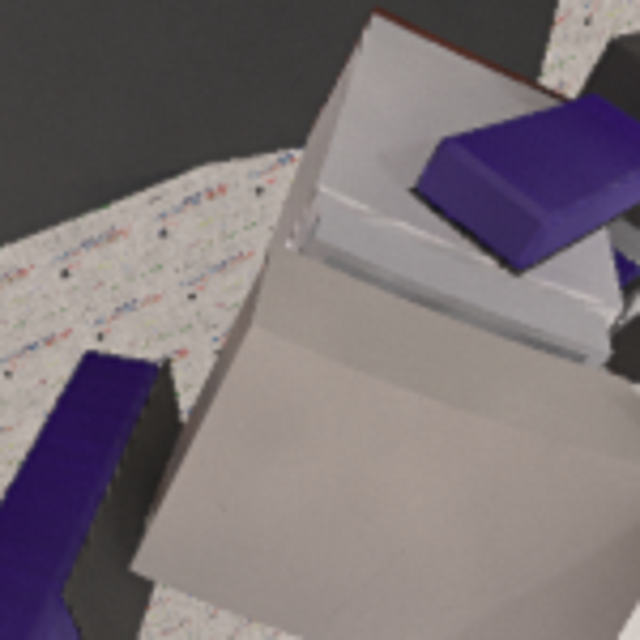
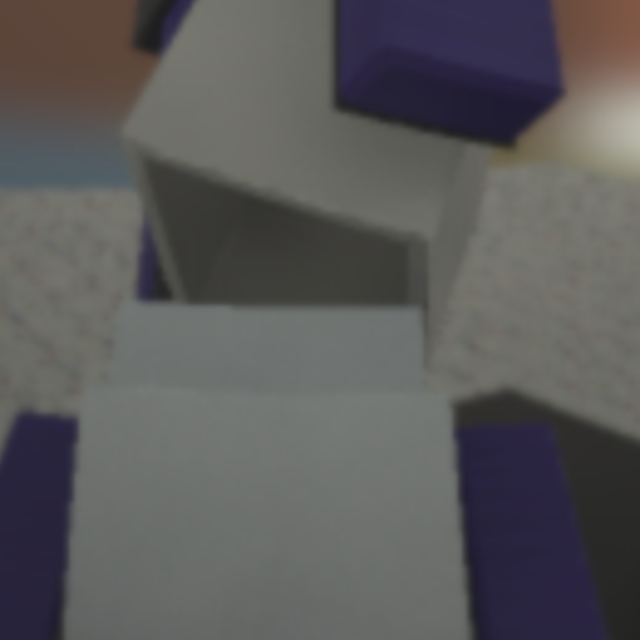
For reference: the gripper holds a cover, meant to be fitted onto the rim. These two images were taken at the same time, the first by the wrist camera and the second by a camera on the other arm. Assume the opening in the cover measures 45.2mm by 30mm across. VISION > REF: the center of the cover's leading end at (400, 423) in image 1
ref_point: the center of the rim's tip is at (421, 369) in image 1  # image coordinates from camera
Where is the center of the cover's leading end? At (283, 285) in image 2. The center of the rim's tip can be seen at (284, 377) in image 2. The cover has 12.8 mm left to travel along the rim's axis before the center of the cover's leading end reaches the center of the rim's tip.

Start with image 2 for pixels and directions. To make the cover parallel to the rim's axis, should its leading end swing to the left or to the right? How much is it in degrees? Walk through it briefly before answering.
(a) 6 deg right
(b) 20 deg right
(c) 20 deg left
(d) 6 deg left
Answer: Leading end at (283, 285)
20 mm back along its center line: (339, 155)
If it were straight, that would be at (286, 146)
The difference has a component of 52.5 px to the right
At about 7.86 px/mm, that's 52.5 / 7.86 = 6.7 mm
Its tail end leans asin(6.7 / 20) = 20° that way, so its leading end points to the left
=> b
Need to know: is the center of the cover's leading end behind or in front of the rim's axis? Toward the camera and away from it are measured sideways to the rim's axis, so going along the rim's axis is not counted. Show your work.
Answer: Image 2: leading end at (283, 285), rim at (284, 377)
Image 1: leading end at (400, 423), rim at (421, 369)
Let g be the gap along the axis, d the offset away from image 2's camera, and s the offset to the right in image 2
s ≈ -0.2 mm
In image 2 it looks 11.4 mm out along the axis: 0.95 g - 0.32 d = 11.4
In image 1 it looks -2.2 mm across the axis (right is positive): -0.96 d + 0.28 s = -2.2
Solving: g = 12.8 mm, d = 2.2 mm
=> behind
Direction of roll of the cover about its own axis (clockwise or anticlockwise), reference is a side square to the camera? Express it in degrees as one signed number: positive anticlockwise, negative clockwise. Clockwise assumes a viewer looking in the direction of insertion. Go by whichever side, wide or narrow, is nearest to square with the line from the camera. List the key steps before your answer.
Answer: Across its leading end, its midline runs from (151, 238) to (424, 328)
Square to the camera, that would run from (149, 226) to (420, 338)
So it's rolled about 12° clockwise
=> -12
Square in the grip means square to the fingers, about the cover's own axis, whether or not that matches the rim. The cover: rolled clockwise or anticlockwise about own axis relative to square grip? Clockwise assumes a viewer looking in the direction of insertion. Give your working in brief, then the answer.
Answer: Across its leading end, its midline runs from (151, 238) to (424, 328)
Square in the fingers, that would run from (154, 216) to (410, 345)
So it's rolled about 25° clockwise
=> clockwise
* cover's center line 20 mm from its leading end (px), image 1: (410, 490)
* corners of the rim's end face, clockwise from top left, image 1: (314, 237), (611, 353), (519, 476), (239, 371)
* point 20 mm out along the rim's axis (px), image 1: (414, 462)
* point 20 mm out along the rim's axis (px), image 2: (286, 225)
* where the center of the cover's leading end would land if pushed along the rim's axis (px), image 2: (282, 382)
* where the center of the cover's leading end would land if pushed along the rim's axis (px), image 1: (406, 365)
